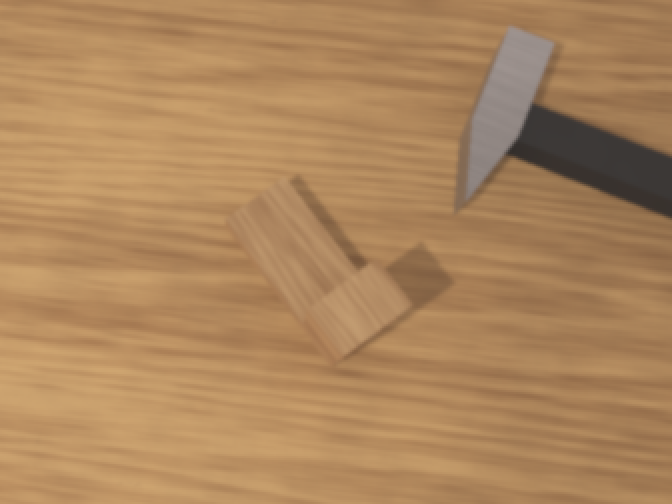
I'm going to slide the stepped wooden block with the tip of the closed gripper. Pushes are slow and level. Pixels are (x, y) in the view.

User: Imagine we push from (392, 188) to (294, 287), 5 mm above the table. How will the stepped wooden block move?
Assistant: It slides, and turns counterclockwise by about 40° (seen from above).
